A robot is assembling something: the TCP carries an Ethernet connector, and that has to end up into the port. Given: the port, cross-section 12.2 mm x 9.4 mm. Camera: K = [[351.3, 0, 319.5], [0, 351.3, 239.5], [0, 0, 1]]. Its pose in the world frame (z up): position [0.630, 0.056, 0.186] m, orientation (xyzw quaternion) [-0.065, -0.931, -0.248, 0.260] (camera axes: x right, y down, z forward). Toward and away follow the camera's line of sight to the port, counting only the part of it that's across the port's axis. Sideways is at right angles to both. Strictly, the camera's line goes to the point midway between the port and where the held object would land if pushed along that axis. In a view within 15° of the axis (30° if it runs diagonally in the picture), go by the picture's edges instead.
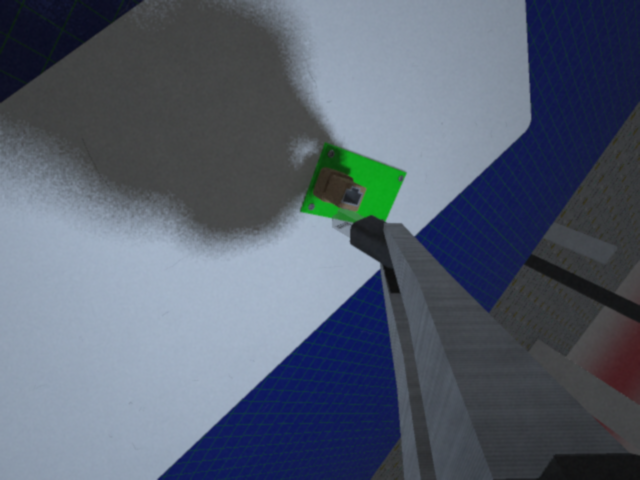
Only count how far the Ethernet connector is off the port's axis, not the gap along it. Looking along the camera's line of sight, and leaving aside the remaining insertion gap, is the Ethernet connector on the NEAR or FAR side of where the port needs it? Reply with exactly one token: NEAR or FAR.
NEAR

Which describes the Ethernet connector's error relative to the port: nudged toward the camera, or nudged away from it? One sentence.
It's nudged toward the camera.

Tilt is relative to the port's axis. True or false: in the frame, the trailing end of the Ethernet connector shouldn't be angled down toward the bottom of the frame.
False

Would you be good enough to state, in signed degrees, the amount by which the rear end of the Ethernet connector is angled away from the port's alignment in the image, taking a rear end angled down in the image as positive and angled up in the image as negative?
-3°

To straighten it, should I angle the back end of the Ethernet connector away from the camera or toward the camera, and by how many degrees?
Toward the camera, 7 degrees

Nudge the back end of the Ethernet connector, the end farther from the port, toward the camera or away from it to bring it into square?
Toward the camera

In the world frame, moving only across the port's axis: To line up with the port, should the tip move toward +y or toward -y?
+y

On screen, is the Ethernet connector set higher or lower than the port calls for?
lower

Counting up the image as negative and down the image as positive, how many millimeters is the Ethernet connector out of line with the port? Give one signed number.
+12.9 mm

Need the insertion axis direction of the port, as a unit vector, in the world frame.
[0.00, 0.00, -1.00]

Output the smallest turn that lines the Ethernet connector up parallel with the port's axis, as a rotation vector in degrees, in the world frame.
[2, 8, 0]

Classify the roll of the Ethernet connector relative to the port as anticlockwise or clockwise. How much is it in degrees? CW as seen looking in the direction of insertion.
Anticlockwise, 26 degrees

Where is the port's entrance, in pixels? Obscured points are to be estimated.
(352, 197)

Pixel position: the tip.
(340, 218)

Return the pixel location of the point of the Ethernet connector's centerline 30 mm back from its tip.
(384, 242)

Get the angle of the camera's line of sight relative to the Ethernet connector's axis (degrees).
50 degrees

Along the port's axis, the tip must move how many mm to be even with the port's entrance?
24.8 mm

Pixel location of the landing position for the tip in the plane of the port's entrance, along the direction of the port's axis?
(315, 201)
